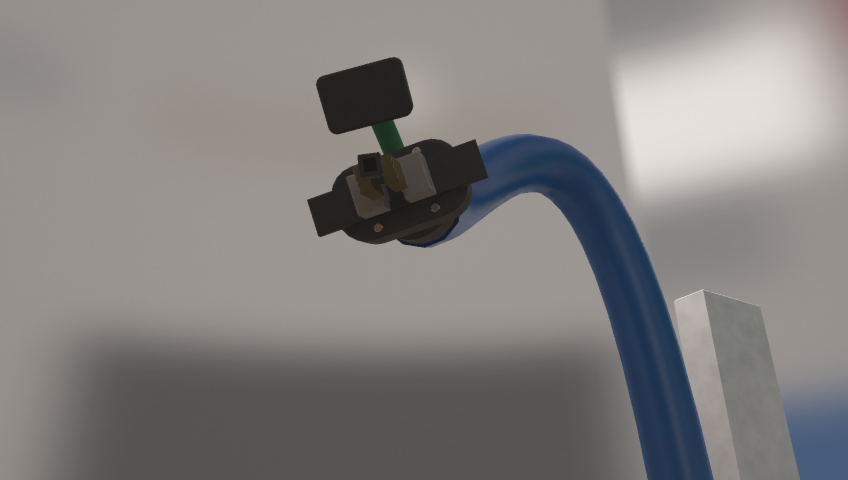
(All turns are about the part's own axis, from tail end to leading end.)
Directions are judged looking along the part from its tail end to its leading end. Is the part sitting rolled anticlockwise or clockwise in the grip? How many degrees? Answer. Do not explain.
12 deg anticlockwise
